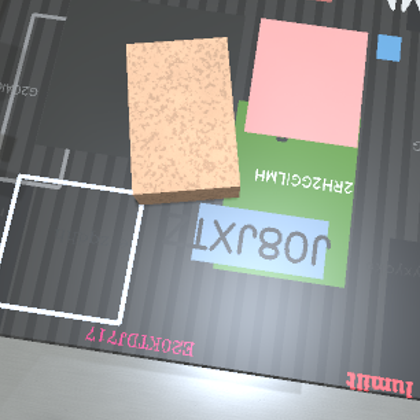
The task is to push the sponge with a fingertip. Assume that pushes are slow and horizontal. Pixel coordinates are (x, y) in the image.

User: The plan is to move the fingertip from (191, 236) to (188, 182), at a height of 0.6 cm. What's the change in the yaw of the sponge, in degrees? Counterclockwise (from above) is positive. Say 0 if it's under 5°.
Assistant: 0

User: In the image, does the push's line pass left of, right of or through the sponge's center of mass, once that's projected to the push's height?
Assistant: Through it

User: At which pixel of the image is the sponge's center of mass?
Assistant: (183, 121)
